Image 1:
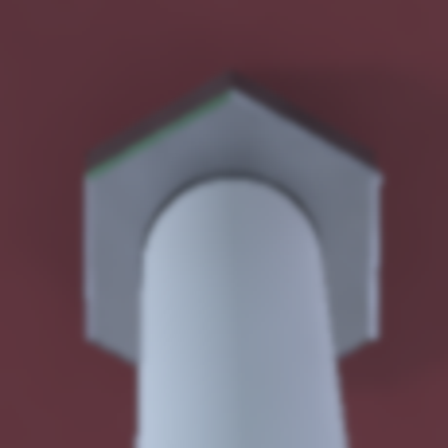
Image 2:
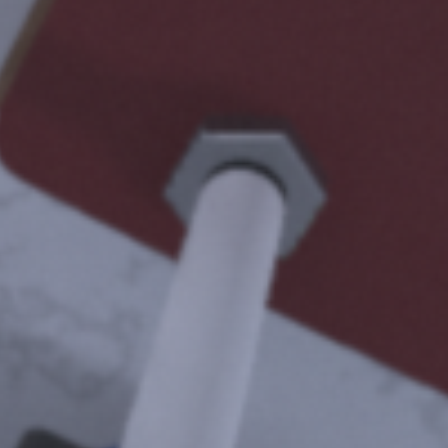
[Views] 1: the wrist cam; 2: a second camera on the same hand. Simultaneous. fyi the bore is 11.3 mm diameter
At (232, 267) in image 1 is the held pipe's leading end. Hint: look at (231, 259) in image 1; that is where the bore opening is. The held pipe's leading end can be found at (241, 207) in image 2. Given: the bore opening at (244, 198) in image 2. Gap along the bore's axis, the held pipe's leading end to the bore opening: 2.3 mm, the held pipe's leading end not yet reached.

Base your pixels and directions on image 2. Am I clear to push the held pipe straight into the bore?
Yes. It's lined up and straight, so push it straight in.
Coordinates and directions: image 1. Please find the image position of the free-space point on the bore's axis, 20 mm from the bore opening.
(236, 361)
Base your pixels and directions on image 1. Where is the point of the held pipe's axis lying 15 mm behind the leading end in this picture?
(236, 343)
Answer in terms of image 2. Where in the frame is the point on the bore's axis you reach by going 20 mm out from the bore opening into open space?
(222, 280)
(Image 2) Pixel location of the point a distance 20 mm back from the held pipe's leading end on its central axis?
(219, 292)
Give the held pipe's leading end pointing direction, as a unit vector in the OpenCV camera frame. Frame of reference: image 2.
[0.19, -0.30, 0.94]
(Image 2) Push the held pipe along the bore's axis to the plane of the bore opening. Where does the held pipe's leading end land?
(243, 199)
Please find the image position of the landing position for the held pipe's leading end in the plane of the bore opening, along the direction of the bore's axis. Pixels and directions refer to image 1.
(231, 256)
